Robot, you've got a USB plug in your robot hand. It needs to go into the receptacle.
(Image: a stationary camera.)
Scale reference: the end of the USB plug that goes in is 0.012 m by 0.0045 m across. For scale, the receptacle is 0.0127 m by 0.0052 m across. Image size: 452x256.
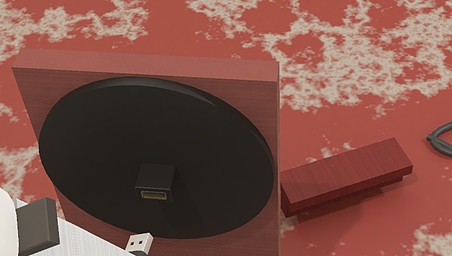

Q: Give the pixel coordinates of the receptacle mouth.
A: [153, 195]
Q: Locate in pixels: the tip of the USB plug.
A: [142, 236]
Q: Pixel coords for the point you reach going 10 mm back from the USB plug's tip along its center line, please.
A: [136, 252]
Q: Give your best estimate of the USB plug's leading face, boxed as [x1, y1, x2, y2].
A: [130, 232, 153, 240]
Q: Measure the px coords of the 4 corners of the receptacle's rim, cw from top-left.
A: [141, 191], [164, 193], [165, 198], [143, 197]
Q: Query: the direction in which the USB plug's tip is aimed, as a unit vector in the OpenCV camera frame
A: [0.18, -0.69, 0.70]
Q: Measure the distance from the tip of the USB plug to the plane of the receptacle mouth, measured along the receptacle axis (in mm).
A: 28 mm
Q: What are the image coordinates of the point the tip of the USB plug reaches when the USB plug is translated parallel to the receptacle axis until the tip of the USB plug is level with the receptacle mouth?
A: [153, 193]
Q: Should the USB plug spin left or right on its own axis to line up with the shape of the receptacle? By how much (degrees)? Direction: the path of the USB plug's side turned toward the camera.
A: Right, 25 deg
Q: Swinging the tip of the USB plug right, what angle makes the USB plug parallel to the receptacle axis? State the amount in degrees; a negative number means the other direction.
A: -5
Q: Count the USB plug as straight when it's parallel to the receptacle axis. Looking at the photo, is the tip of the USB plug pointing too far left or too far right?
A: It's pointing too far right.
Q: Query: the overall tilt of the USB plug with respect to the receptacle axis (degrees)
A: 5 deg
